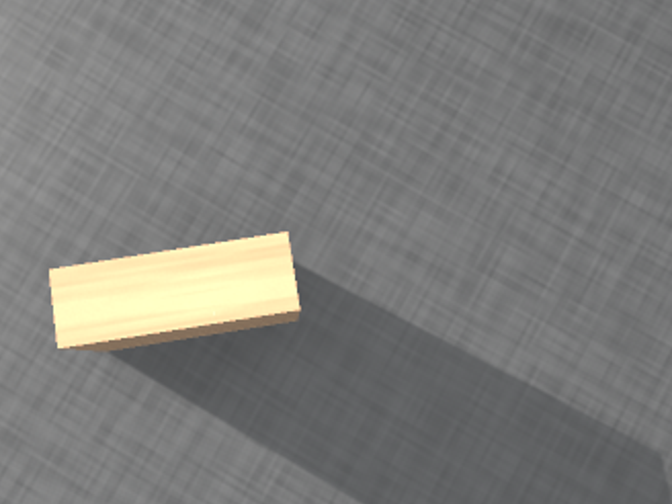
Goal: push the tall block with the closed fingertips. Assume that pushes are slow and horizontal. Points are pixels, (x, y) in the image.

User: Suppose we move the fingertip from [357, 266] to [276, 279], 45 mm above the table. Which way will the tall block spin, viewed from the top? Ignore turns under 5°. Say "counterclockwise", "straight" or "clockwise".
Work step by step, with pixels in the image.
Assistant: In the image, it goes mostly left.
The center of mass is at [186, 297]. Projected to the push's height, it's at [182, 295].
The push's line passes through the center of mass.
Pushing left, through the center of mass, slides it with almost no turn.
Answer: straight
